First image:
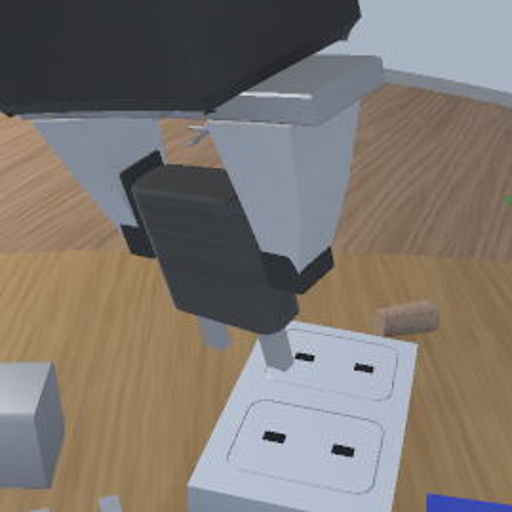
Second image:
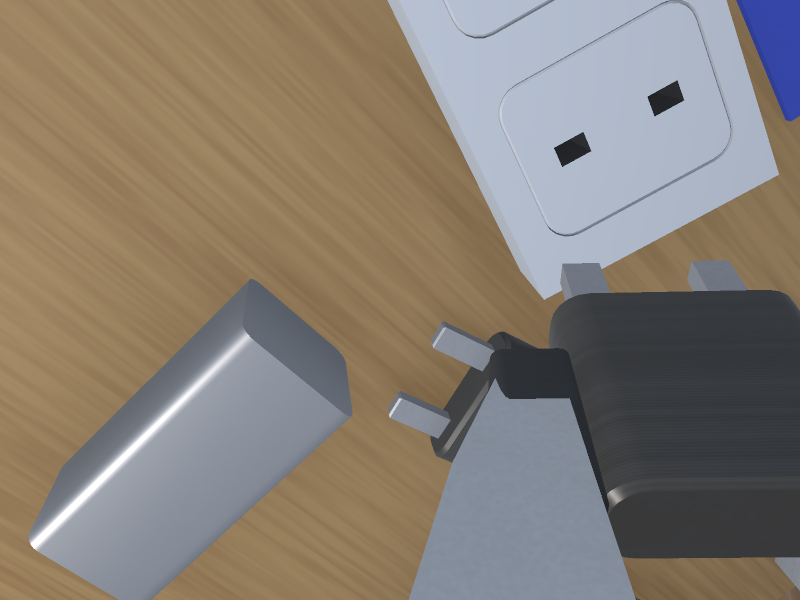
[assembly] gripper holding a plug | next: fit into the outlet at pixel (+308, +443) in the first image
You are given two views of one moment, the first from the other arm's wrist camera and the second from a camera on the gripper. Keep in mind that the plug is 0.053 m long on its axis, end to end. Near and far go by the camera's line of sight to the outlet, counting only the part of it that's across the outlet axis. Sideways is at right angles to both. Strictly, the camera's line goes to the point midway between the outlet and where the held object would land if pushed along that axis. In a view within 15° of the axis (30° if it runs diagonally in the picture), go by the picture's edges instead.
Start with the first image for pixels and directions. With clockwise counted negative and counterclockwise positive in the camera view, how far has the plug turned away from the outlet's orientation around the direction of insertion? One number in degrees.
-25.1°
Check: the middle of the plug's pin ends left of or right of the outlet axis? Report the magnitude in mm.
Left, 19.0 mm
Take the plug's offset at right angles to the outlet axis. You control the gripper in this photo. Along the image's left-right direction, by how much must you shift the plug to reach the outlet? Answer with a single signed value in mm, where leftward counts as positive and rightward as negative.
-19.0 mm
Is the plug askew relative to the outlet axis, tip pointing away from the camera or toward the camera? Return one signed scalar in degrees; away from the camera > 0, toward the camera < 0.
+5.6
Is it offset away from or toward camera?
Toward
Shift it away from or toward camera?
Away
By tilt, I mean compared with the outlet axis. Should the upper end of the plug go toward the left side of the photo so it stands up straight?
No
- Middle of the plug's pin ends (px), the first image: (249, 355)
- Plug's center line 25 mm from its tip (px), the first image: (225, 278)
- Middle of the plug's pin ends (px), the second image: (642, 270)
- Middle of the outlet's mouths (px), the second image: (619, 124)
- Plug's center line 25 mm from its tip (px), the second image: (686, 364)
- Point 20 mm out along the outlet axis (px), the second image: (662, 141)
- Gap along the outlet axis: 37.5 mm
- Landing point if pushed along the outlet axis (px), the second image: (569, 212)
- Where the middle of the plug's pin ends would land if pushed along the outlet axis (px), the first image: (245, 458)
